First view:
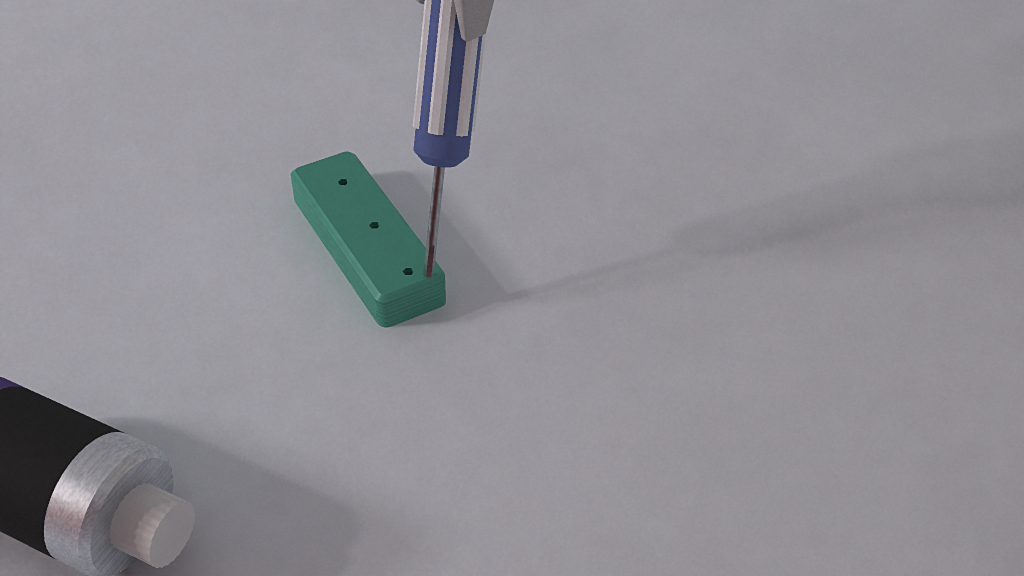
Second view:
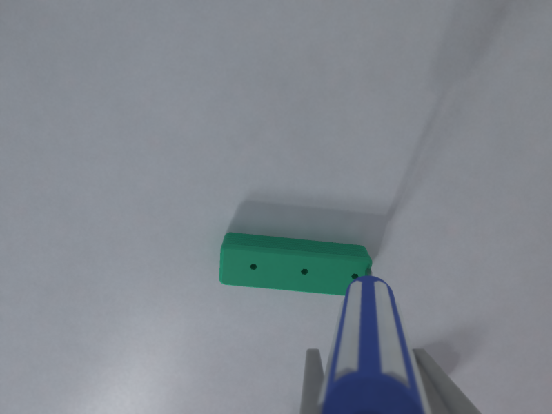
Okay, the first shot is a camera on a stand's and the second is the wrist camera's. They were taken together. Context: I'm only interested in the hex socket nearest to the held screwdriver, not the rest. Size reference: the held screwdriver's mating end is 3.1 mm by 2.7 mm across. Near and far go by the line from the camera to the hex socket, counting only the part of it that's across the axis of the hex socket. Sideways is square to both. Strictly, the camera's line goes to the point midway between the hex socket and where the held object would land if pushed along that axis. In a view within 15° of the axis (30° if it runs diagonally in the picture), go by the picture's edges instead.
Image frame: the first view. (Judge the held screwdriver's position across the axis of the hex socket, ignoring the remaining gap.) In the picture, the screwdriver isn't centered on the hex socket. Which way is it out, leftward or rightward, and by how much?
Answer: Rightward, 5.8 mm

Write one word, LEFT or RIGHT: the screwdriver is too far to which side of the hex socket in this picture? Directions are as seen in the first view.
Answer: RIGHT

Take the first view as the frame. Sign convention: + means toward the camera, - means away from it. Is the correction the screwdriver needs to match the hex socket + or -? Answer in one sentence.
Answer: The correction is -.

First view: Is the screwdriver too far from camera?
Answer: No

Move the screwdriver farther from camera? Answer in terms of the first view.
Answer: Yes

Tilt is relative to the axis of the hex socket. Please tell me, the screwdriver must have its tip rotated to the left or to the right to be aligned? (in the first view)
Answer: To the right.

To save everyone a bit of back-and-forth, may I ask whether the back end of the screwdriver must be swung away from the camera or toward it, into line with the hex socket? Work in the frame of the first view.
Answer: Toward
